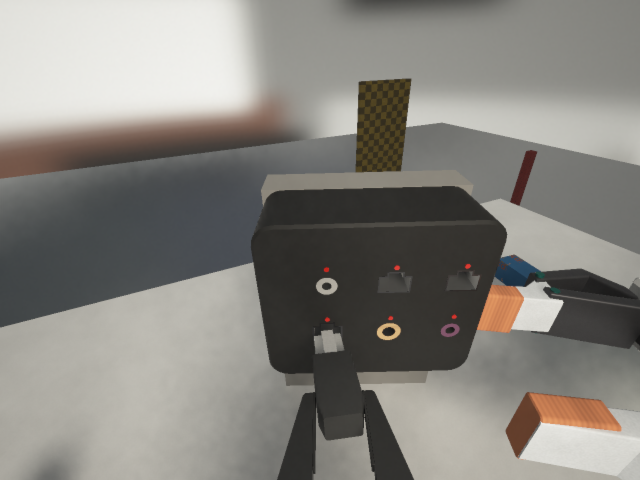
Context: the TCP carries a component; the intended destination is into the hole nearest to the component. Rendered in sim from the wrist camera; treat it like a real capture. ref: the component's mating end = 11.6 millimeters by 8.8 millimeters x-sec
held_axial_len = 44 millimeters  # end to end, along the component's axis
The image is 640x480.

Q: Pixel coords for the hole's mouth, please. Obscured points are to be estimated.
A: (327, 333)
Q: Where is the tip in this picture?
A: (327, 340)
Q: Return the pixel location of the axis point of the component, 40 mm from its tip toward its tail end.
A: (341, 416)
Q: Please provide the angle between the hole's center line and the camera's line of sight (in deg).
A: 47.6°
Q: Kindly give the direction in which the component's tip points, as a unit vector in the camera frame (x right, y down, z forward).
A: [-0.09, -0.30, 0.95]
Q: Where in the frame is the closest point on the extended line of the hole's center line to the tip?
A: (327, 340)
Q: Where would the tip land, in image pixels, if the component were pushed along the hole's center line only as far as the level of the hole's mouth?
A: (327, 333)
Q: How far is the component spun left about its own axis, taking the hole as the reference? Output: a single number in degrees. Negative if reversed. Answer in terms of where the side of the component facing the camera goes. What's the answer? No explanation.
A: 2.1
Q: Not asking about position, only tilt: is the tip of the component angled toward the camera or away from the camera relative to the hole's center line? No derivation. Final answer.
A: away
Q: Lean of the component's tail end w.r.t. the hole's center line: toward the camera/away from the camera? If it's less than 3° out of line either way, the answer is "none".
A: toward
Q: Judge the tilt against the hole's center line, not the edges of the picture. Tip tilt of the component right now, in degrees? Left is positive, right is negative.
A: +5.4°
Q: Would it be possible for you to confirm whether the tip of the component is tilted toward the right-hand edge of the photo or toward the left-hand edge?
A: It is tilted toward the left-hand edge.
